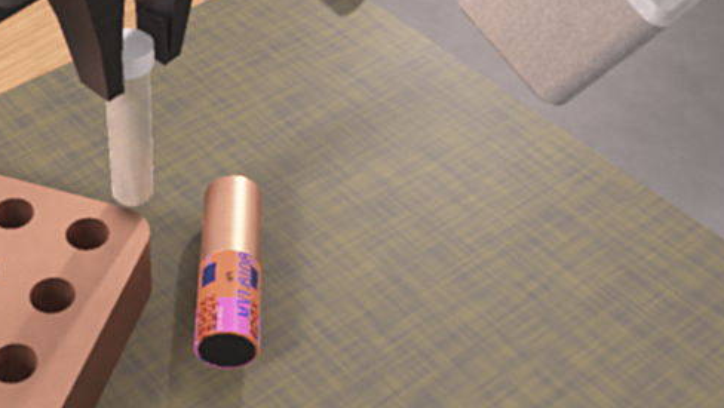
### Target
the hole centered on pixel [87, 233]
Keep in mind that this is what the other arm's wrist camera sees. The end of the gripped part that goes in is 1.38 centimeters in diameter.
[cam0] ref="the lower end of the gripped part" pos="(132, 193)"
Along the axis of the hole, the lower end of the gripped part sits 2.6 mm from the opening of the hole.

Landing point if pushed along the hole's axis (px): (133, 199)
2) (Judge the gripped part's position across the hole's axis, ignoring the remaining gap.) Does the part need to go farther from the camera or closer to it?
Closer to the camera, by 14 mm.
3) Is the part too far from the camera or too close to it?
Too far from the camera, by 14 mm.
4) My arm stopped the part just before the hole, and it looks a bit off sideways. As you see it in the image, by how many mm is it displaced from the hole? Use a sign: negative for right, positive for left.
-16 mm
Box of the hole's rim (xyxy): [65, 217, 109, 250]
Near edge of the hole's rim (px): (88, 250)
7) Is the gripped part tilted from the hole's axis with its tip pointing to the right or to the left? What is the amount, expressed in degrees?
0.5 deg left
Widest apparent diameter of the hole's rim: 44 px
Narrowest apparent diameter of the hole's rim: 33 px
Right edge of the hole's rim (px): (109, 231)
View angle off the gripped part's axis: 47.5 deg
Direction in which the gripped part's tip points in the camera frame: [0.04, 0.67, 0.74]
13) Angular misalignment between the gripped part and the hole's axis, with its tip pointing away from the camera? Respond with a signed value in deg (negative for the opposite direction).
-2.8
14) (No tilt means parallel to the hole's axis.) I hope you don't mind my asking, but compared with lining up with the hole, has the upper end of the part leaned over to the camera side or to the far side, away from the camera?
Far side
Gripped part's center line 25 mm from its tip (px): (130, 136)
